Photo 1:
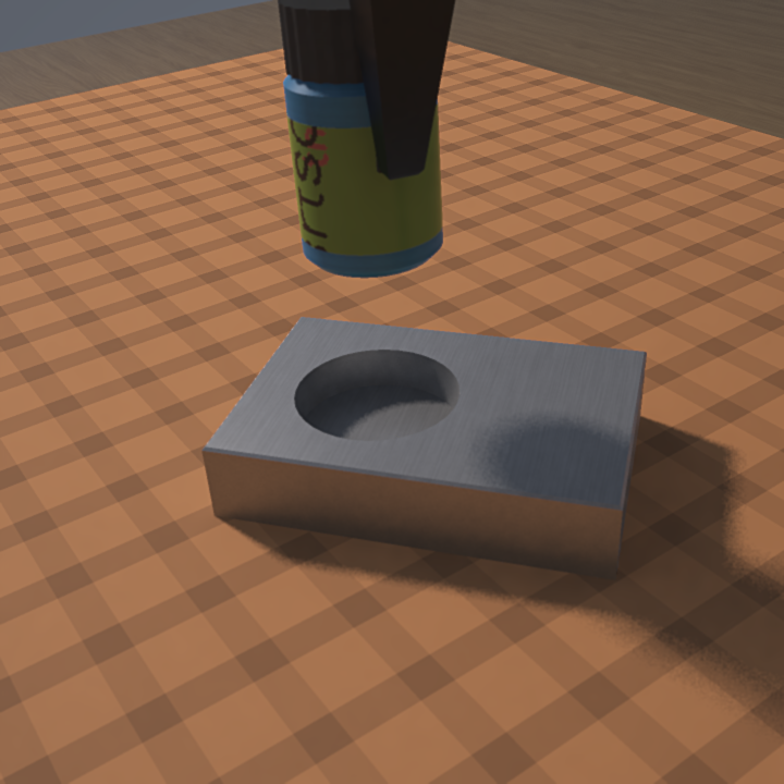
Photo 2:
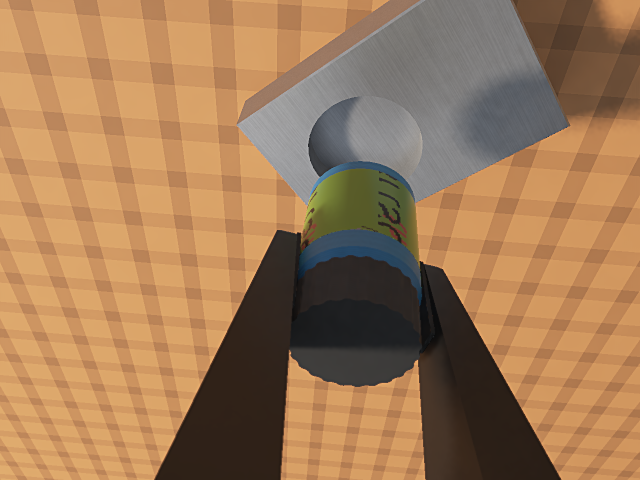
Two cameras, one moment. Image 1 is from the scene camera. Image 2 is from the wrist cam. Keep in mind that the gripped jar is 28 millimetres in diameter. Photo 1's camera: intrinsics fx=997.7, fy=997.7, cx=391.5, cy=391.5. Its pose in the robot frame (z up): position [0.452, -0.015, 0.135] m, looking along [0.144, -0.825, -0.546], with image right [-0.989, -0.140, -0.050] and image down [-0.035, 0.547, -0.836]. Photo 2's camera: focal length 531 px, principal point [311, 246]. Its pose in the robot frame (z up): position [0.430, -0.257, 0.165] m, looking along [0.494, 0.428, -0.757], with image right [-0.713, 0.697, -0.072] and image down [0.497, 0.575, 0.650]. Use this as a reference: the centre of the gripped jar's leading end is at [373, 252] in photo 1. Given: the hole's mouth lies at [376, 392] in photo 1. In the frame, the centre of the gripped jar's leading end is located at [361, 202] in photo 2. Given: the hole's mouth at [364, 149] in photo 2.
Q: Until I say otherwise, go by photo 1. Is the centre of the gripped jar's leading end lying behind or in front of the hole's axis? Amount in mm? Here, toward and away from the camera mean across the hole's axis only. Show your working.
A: Photo 1: leading end at [373, 252], hole at [376, 392]
Photo 2: leading end at [361, 202], hole at [364, 149]
Let g be the gap along the axis, d the offset away from photo 1's camera, and s the offset to the right in photo 1
s ≈ 1.3 mm
In photo 1 it looks 27.8 mm out along the axis: 0.84 g + 0.55 d = 27.8
In photo 2 it looks 13.9 mm out along the axis: 0.5 g - 0.54 d - 0.67 s = 13.9
Solving: g = 31.8 mm, d = 2.0 mm
Answer: 2.0 mm behind
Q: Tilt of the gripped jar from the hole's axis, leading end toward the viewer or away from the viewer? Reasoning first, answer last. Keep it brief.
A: If it were straight, the gripped jar would be seen about 65° from end-on
It's seen about 67° from end-on
Its back end leans 67 - 65 = 2° away from the viewer, so its leading end points toward the viewer
Answer: Toward
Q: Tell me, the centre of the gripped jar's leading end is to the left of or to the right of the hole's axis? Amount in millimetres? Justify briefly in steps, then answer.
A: Leading end at [373, 252], hole at [376, 392]
Gap along the axis ≈ 31.8 mm
Pushed straight in, it lands at [382, 386]
Its miss has a component of 6.0 px to the right
Scale that way ≈ 4.62 px/mm
Offset = 6.0 / 4.62 = 1.3 mm
Answer: 1.3 mm right
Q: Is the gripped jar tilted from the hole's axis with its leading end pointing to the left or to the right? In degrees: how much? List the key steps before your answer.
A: Leading end at [373, 252]
30 mm back along its center line: [361, 101]
If it were straight, that would be at [364, 103]
The difference has a component of 2.0 px to the left
At about 5.44 px/mm, that's 2.0 / 5.44 = 0.4 mm
Its back end leans asin(0.4 / 30) = 1° that way, so its leading end points to the right
Answer: 1° right
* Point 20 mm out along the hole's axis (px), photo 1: [371, 310]
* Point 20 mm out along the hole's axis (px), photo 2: [365, 185]
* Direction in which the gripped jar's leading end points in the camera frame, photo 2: [0.11, -0.64, 0.76]
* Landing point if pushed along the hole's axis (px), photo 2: [361, 142]
